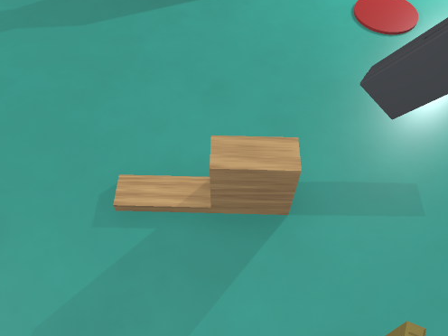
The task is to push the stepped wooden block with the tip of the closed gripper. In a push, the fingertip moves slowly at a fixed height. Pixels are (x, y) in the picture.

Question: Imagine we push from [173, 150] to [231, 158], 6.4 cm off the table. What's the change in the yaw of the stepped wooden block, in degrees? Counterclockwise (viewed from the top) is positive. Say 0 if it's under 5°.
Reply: 0

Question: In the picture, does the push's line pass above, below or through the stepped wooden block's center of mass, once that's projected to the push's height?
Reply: Through it

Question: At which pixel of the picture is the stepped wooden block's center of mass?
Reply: [238, 180]
